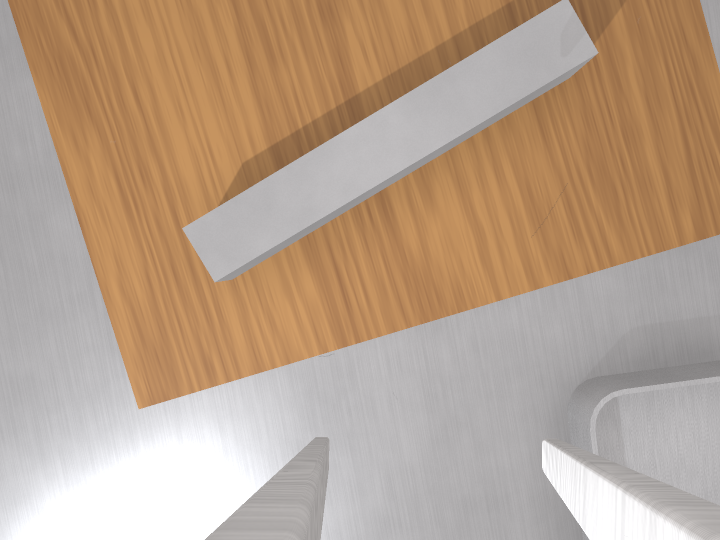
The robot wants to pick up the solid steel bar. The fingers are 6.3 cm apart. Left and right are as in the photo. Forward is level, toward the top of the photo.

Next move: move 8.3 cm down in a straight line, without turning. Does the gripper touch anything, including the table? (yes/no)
no
